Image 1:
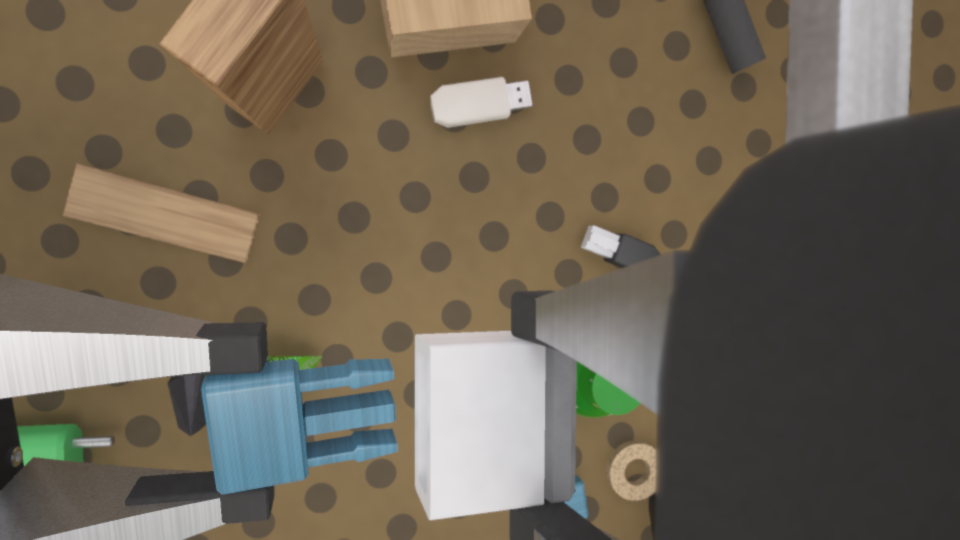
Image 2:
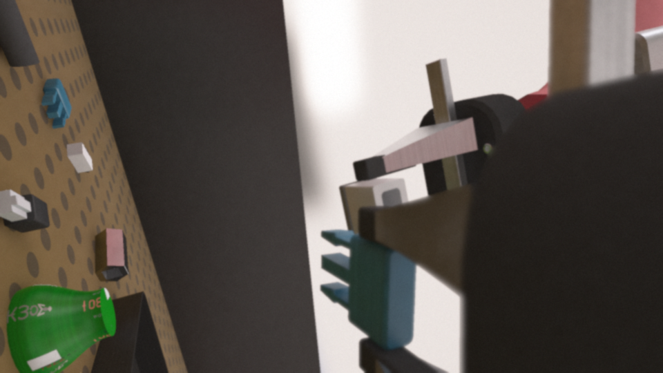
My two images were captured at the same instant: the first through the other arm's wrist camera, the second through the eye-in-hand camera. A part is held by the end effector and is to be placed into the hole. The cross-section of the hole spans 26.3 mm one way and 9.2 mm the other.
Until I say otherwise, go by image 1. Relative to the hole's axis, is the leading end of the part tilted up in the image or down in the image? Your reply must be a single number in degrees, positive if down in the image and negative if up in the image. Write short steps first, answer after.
Leading end at (393, 405)
30 mm back along its center line: (266, 424)
If it were straight, that would be at (266, 414)
The difference has a component of 9.7 px down in the image
At about 4.35 px/mm, that's 9.7 / 4.35 = 2.2 mm
Its rear end leans asin(2.2 / 30) = 4° that way, so its leading end points up in the image
So: -4

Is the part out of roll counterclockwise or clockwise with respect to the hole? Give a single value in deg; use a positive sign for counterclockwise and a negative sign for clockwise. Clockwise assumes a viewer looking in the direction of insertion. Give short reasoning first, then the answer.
Across its leading end, its midline runs from (391, 364) to (395, 444)
Matched to the hole, that would run from (389, 361) to (396, 448)
So it's rolled about 13° clockwise
So: -13

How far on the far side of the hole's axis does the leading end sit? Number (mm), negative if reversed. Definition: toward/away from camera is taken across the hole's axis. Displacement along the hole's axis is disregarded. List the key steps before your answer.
Image 1: leading end at (393, 405), hole at (422, 422)
Image 2: leading end at (329, 259), hole at (396, 221)
Let g be the gap along the axis, d the offset away from image 1's camera, and s the offset downward in image 1
s ≈ -4.2 mm
In image 1 it looks 7.0 mm out along the axis: 0.98 g + 0.18 d = 7.0
In image 2 it looks -21.7 mm out along the axis: 0.6 g - 0.62 d + 0.51 s = -21.7
Solving: g = 1.1 mm, d = 32.7 mm
So: 32.7
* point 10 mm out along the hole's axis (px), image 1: (370, 426)
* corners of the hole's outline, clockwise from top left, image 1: (417, 351), (426, 360), (426, 498), (417, 478)
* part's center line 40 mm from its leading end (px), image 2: (397, 296)
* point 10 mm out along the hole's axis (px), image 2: (412, 223)
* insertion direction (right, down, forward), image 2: [-0.45, -0.02, 0.89]
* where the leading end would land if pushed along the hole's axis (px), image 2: (328, 259)
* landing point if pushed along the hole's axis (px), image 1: (397, 404)

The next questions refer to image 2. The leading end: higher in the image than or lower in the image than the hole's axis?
lower

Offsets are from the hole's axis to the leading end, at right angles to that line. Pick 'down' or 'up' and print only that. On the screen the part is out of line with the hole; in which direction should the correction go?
up
